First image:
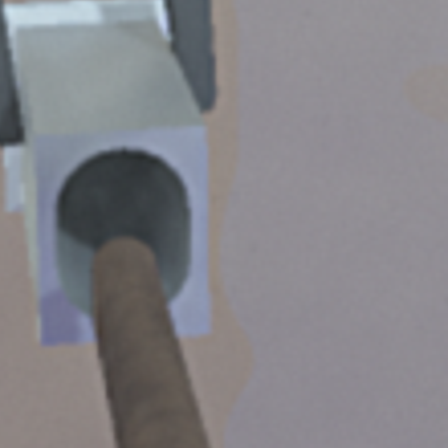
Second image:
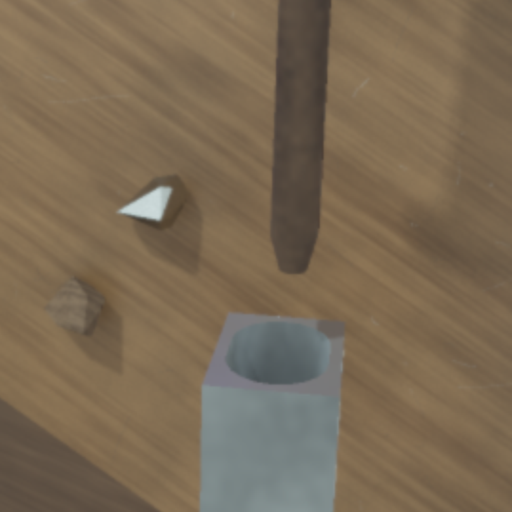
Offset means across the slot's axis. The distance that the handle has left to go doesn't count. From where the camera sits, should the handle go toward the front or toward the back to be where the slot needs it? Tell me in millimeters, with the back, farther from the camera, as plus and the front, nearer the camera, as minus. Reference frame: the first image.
+1.2 mm

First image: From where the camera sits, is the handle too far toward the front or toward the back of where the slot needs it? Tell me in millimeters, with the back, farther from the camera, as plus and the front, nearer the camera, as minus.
-1.2 mm

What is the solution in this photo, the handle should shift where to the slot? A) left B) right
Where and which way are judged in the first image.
B

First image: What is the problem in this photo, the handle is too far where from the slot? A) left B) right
A

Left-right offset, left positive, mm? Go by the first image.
1.1 mm
